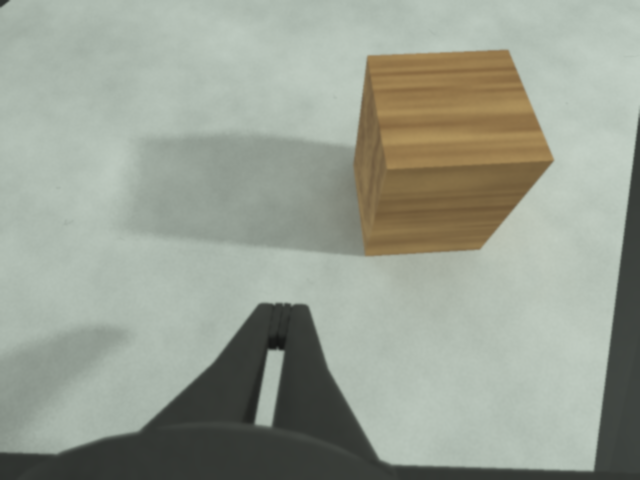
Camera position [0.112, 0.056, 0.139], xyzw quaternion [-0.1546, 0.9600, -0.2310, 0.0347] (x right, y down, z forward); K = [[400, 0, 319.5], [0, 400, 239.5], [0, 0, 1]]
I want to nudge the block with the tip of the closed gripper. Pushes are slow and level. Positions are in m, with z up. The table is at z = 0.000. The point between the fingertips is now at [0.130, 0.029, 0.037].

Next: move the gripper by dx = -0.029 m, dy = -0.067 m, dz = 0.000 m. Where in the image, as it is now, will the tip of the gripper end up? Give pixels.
[438, 146]

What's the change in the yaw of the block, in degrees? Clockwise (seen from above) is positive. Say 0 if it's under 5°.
0

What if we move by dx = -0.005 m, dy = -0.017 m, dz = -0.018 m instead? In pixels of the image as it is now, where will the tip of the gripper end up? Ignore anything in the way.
[321, 282]

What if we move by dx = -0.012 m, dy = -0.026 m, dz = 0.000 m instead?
[354, 239]

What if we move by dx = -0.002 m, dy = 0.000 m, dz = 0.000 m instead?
[290, 311]
